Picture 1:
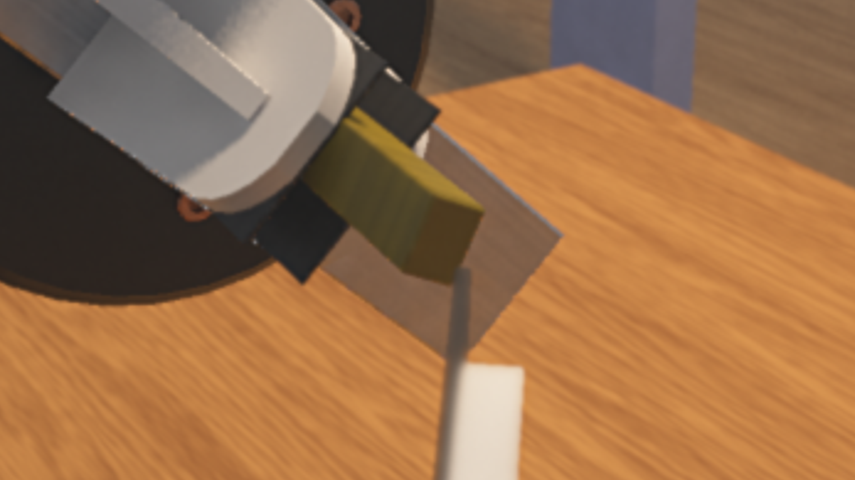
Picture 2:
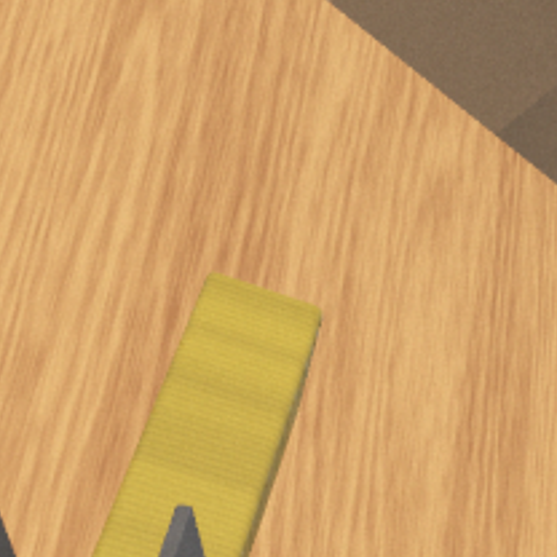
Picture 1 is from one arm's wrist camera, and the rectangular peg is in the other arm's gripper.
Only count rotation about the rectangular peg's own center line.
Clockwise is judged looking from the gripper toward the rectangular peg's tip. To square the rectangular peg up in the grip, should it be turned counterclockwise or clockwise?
Counterclockwise
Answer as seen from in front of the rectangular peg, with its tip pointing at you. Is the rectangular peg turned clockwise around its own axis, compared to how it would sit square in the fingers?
No
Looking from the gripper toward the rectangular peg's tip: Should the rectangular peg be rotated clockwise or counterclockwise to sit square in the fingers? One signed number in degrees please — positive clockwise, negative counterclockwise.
-18
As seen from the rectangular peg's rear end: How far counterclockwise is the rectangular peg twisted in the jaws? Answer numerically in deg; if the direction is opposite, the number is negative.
-18
